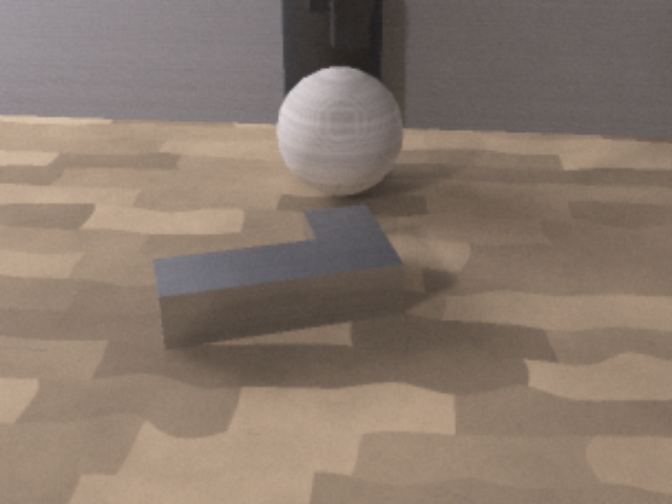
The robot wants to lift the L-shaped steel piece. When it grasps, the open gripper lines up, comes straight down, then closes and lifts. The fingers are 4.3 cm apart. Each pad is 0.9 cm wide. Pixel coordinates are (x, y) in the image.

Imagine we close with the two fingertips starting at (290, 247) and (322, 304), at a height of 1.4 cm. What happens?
It's held firmly, and lifts cleanly.
